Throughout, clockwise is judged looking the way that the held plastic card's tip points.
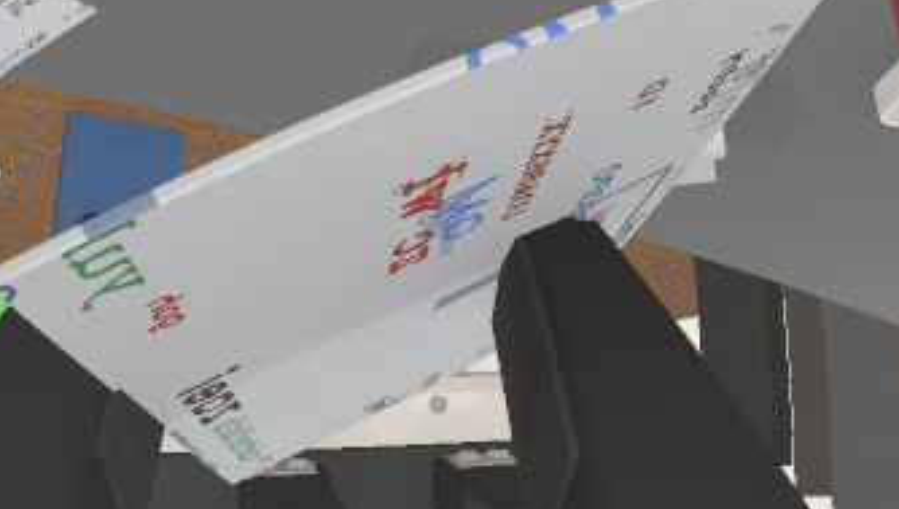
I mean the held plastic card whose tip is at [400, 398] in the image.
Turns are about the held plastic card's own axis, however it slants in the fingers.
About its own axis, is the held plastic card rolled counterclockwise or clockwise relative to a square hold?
Counterclockwise
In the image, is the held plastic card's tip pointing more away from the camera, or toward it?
Away
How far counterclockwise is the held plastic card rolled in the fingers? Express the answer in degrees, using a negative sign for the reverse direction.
28
